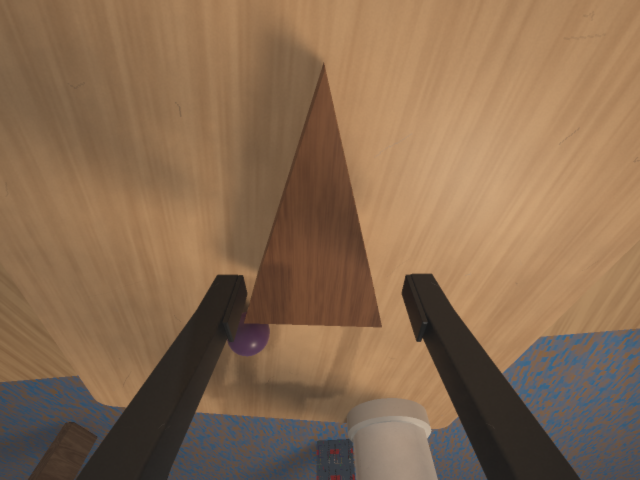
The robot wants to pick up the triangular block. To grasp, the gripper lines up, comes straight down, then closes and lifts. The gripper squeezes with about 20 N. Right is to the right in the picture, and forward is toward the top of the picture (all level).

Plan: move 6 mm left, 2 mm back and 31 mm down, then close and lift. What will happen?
It's held firmly, and lifts cleanly.
